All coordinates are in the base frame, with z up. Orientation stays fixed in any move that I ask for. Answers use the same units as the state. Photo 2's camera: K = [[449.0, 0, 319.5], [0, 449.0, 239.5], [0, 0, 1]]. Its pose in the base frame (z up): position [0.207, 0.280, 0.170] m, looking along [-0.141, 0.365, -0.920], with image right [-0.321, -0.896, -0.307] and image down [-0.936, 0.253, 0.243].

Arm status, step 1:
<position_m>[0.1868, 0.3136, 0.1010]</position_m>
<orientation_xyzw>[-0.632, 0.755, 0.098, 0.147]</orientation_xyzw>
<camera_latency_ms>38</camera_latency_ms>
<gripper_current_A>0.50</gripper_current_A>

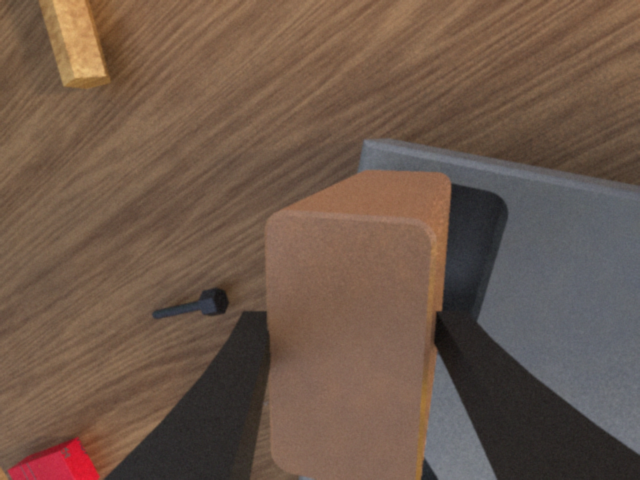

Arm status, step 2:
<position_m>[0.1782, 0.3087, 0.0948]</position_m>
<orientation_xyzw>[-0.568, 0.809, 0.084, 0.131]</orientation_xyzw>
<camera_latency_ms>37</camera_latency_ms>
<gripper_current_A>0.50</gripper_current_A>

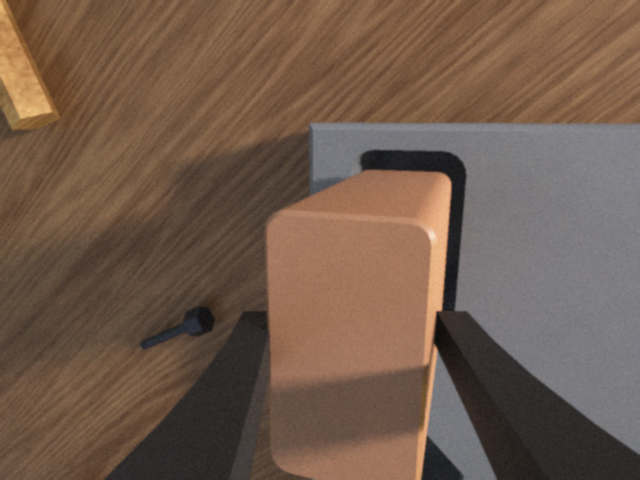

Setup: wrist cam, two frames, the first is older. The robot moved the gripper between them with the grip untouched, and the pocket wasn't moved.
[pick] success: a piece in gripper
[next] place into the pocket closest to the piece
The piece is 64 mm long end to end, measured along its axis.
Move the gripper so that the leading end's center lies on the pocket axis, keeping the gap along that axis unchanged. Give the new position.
[0.1799, 0.3076, 0.0948]
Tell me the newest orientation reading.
[-0.568, 0.809, 0.084, 0.131]
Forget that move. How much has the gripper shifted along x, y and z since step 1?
[-0.0086, -0.0049, -0.0062]
